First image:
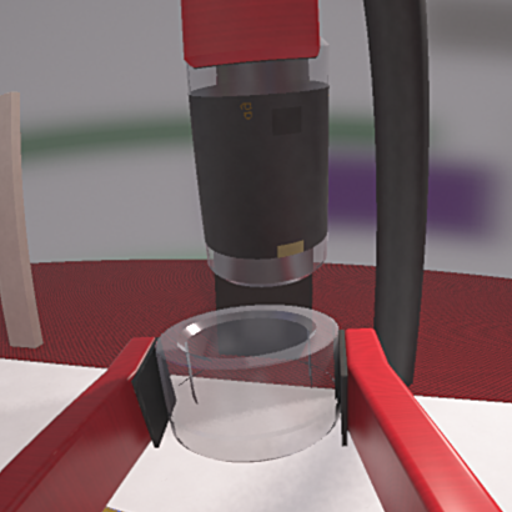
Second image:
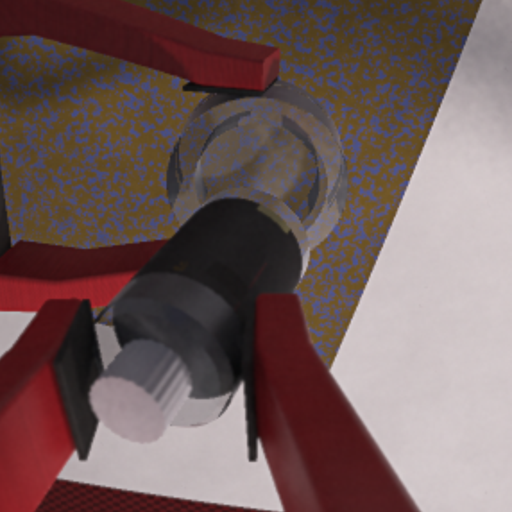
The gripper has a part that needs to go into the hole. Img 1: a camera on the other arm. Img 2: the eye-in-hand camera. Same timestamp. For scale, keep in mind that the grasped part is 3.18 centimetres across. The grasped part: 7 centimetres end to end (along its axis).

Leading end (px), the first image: (267, 260)
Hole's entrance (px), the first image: (246, 330)
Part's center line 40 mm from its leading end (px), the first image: (259, 112)
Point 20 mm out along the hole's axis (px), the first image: (239, 261)
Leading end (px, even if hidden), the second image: (253, 240)
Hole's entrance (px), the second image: (257, 186)
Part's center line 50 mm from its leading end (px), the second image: (171, 349)
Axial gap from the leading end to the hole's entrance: 19.9 mm
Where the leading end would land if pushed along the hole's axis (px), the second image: (255, 210)
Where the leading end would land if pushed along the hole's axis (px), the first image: (272, 329)

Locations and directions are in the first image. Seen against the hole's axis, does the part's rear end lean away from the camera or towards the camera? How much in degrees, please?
Towards, 17°

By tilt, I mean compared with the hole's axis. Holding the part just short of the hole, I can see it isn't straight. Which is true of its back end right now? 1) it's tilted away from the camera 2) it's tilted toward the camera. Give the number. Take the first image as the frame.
2

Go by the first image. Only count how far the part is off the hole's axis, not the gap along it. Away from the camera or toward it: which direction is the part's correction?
Away from the camera.

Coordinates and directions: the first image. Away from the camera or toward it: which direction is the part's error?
Toward the camera.
